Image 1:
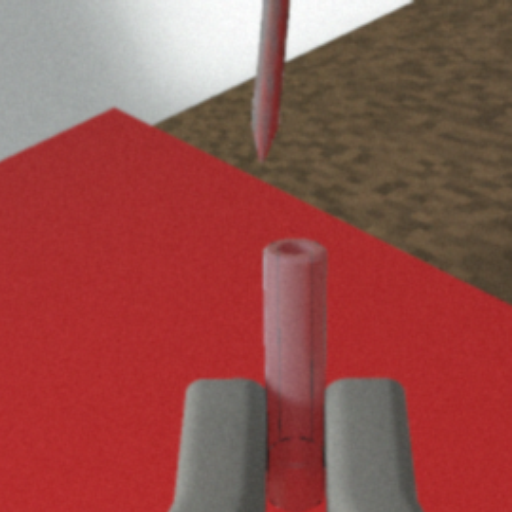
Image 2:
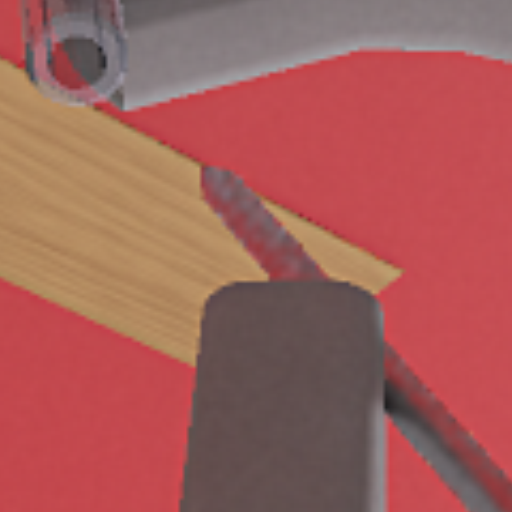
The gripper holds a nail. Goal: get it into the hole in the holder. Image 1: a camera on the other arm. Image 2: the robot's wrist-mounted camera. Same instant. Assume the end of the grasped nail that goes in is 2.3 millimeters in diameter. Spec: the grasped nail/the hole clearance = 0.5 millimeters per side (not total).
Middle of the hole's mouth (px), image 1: (295, 248)
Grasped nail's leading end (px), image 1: (261, 162)
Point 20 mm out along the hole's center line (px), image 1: (294, 23)
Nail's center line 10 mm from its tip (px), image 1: (272, 49)
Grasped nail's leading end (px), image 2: (203, 168)
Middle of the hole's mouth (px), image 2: (77, 62)
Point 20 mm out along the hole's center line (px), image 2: (99, 233)
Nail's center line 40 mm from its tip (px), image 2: (471, 475)
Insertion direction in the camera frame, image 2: [-0.18, -0.55, 0.82]
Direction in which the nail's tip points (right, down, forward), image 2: [-0.37, -0.40, 0.84]
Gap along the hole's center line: 9.9 mm
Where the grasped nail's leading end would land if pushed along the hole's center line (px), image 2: (187, 88)
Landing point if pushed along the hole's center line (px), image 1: (263, 272)
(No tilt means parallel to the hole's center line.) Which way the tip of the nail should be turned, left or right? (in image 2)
It should be turned to the right.
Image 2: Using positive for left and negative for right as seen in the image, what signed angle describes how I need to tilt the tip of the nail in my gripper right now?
-12.1°
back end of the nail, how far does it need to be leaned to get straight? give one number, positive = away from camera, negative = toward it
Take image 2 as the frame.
+6.5°
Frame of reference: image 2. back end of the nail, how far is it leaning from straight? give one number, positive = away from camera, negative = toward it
-6.5°
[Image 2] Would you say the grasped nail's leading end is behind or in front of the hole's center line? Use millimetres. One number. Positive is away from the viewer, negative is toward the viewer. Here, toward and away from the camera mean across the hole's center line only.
2.6
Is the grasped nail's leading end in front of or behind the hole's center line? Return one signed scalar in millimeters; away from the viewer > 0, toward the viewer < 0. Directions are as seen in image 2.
2.6
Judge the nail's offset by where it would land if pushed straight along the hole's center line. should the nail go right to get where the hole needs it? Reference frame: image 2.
no
